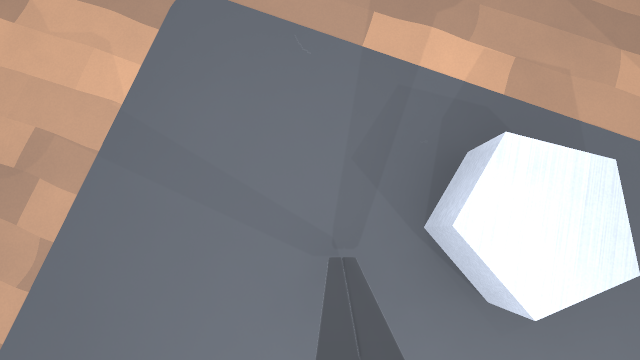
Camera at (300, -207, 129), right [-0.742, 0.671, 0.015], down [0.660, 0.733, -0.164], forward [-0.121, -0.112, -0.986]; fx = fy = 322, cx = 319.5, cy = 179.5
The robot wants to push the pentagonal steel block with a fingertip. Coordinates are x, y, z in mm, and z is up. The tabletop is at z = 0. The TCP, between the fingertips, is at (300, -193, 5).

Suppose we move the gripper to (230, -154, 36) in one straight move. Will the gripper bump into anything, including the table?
Yes.
